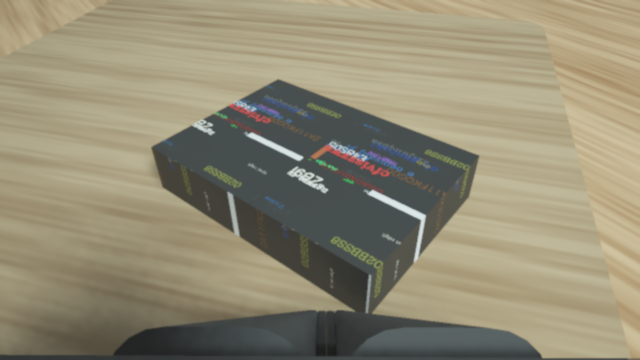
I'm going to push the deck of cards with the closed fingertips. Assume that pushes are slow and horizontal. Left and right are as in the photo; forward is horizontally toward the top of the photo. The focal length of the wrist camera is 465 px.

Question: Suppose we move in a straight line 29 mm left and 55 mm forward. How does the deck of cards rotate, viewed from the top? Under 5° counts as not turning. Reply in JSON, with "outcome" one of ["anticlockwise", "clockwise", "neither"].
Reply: {"outcome": "clockwise"}
